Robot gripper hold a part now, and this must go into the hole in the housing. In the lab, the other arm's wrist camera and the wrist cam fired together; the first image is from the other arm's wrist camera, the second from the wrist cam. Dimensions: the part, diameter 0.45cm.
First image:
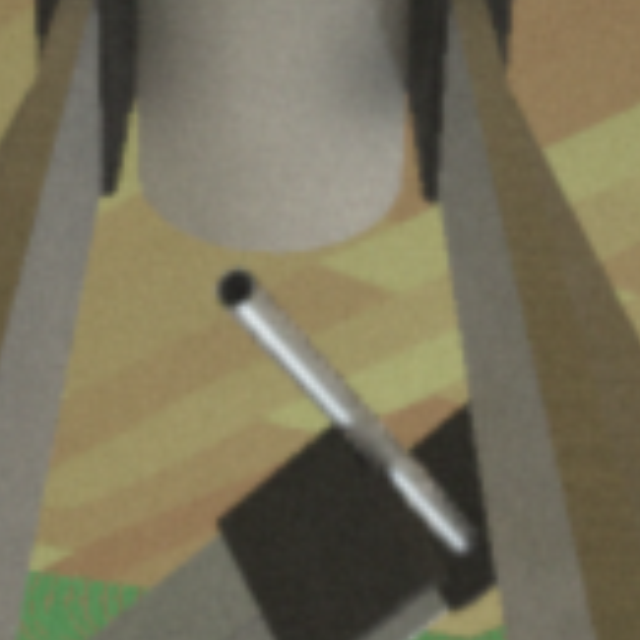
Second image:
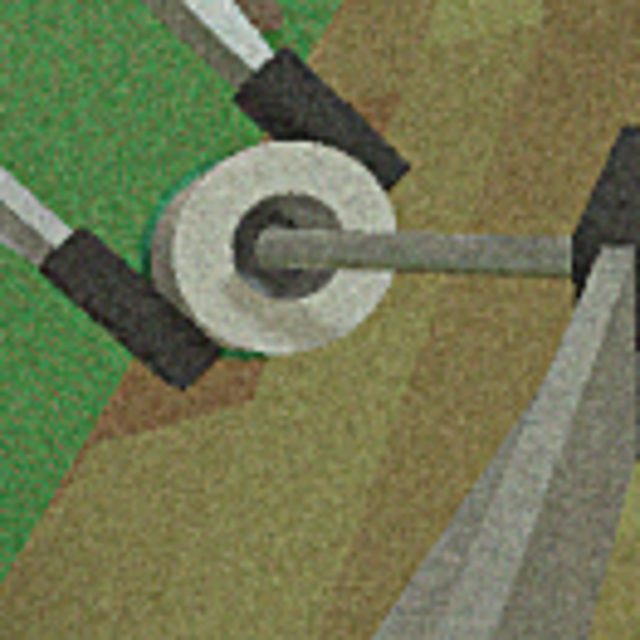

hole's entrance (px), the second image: [289, 245]
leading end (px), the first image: [235, 288]
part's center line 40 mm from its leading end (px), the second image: [544, 258]

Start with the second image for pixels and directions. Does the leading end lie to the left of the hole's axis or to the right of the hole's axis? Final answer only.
left
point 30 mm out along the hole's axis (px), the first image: [264, 402]

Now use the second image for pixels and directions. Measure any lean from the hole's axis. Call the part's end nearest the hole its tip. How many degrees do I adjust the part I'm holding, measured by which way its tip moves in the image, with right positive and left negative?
34.3°

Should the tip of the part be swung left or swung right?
It should be swung right.
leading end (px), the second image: [270, 247]
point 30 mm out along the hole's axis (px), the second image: [334, 234]
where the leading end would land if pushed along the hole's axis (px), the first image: [236, 182]
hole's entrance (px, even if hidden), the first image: [269, 168]

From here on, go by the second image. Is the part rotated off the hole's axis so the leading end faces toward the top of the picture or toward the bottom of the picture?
up

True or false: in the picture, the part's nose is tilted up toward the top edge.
True
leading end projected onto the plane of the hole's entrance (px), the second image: [254, 251]
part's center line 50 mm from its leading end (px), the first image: [372, 438]

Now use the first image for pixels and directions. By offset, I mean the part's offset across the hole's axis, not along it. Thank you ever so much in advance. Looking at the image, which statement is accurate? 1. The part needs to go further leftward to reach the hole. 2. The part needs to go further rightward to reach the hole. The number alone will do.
2

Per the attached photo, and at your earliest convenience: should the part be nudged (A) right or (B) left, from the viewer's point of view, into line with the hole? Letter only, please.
A
